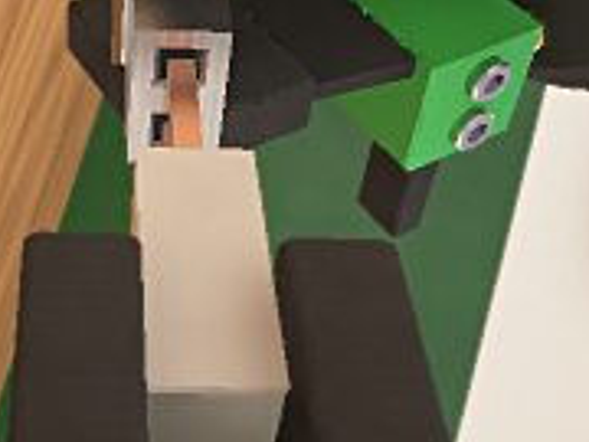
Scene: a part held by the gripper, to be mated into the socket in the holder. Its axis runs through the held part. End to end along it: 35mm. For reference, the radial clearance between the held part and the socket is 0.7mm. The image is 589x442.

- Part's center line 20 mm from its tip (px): (191, 279)
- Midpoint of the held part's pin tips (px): (177, 101)
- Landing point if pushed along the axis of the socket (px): (177, 100)
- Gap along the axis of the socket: 0.2 mm
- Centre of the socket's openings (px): (177, 100)
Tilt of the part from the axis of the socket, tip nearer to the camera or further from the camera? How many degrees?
0.0 degrees
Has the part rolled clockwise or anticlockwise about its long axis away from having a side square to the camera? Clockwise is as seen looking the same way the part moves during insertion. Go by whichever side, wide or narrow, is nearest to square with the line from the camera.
Clockwise
